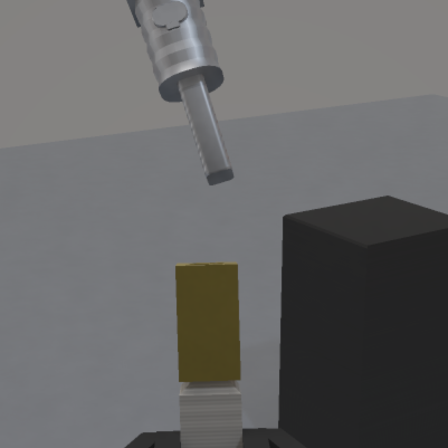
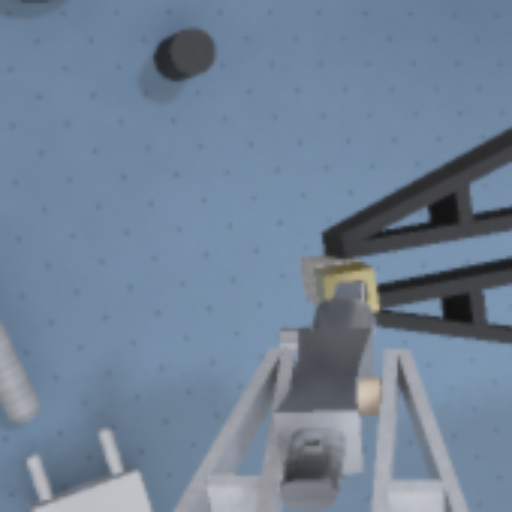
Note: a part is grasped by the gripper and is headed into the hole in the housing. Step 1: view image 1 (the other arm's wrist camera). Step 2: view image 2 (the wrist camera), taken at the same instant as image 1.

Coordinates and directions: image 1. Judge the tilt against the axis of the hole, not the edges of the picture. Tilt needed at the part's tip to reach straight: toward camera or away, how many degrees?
Away, 16°

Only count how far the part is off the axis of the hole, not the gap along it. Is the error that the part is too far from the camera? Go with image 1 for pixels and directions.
Yes

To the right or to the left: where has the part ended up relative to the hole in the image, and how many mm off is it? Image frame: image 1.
To the right, 2 mm

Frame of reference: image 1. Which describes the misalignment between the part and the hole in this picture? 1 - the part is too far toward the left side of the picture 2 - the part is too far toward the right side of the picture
2

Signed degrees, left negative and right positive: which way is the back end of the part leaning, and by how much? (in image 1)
-15°
